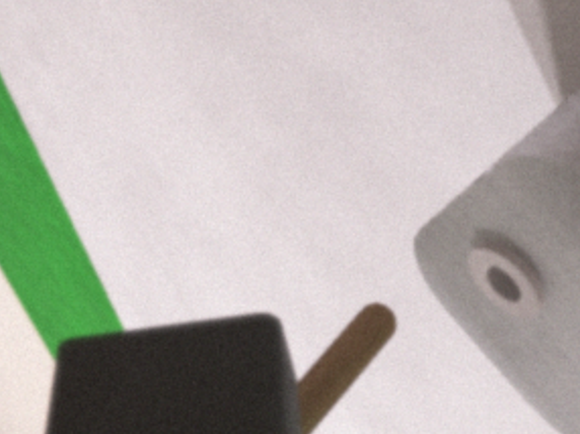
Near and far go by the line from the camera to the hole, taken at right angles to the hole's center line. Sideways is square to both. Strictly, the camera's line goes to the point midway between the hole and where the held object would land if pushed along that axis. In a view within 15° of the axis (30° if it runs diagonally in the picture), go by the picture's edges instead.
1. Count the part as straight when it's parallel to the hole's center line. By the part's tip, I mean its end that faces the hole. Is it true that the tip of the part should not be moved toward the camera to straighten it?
No
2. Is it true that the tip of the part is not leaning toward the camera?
Yes
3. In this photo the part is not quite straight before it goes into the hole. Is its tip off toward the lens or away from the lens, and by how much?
Away from the lens, 7°
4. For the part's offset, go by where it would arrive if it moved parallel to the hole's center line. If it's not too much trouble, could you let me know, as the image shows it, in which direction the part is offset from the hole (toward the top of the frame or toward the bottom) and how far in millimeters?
Toward the top of the frame, 5.8 mm
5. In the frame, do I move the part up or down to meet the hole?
down
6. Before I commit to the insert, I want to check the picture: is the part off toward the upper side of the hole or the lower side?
It's off toward the upper side in the picture.
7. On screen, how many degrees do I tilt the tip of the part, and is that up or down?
6°, down
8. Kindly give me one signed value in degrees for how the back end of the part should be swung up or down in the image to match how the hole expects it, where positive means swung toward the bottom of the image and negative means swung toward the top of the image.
-6°
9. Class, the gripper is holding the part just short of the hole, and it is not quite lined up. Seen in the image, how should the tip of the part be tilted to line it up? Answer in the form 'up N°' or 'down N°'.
down 6°
